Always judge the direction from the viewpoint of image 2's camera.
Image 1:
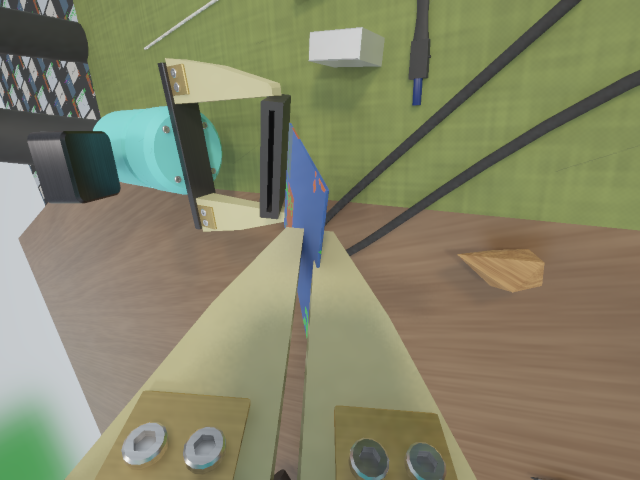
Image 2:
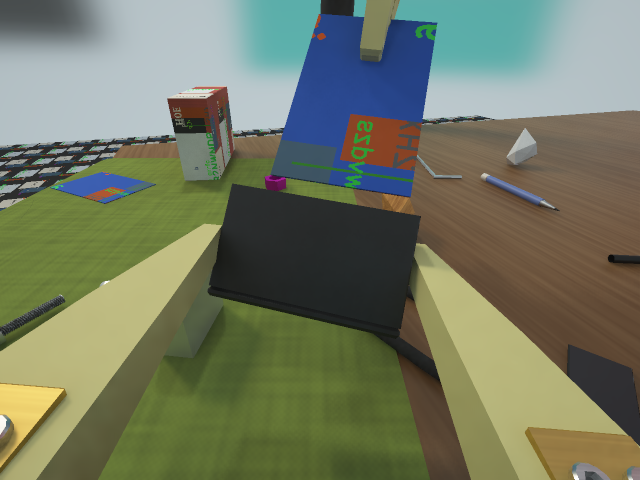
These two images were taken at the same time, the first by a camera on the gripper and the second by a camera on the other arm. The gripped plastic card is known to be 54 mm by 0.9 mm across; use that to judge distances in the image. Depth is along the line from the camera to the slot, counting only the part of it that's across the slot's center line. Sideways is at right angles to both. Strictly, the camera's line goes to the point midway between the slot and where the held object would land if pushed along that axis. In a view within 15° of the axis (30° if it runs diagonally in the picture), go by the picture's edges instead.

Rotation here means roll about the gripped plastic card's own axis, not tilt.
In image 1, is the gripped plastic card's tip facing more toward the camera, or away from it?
away
